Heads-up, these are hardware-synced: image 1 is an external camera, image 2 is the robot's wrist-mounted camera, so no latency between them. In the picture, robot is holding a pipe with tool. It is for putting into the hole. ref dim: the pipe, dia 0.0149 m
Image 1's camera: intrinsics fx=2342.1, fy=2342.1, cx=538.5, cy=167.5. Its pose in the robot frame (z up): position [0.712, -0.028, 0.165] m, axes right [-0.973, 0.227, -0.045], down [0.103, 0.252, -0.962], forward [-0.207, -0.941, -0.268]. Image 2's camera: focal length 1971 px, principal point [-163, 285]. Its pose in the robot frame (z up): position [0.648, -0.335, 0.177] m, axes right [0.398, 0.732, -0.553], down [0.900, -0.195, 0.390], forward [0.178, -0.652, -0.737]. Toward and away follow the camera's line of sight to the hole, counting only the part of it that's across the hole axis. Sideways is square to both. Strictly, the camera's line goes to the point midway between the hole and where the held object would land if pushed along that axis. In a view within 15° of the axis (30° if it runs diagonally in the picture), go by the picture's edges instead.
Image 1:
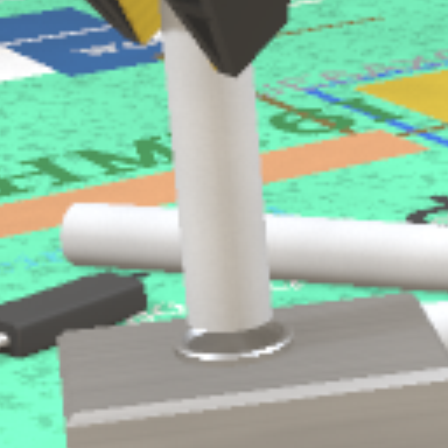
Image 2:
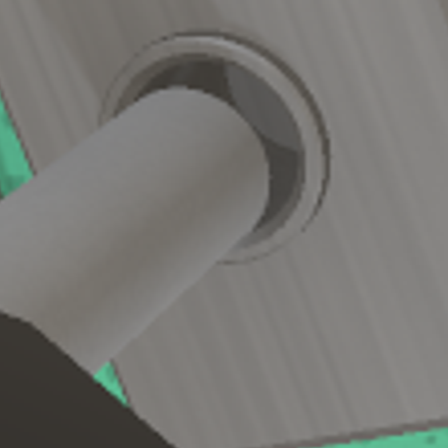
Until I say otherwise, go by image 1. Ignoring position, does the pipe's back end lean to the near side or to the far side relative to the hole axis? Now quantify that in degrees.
0.0 degrees
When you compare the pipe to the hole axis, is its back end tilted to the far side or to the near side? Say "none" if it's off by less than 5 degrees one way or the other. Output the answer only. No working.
none
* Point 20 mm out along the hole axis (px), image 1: [224, 227]
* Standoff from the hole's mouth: 3 mm
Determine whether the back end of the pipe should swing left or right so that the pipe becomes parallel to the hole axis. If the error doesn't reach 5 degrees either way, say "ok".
ok
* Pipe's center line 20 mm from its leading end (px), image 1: [221, 209]
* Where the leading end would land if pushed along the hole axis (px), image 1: [231, 335]
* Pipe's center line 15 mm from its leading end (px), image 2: [110, 234]
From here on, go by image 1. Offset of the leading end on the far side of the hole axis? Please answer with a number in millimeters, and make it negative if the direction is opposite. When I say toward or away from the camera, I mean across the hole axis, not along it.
0
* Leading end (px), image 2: [188, 169]
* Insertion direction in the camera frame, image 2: [0.55, -0.39, 0.74]
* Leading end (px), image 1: [230, 318]
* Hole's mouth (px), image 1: [233, 335]
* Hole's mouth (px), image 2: [205, 153]
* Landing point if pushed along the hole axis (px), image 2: [203, 157]
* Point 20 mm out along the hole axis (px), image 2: [102, 238]
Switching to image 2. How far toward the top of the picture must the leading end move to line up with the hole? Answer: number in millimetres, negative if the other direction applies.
0
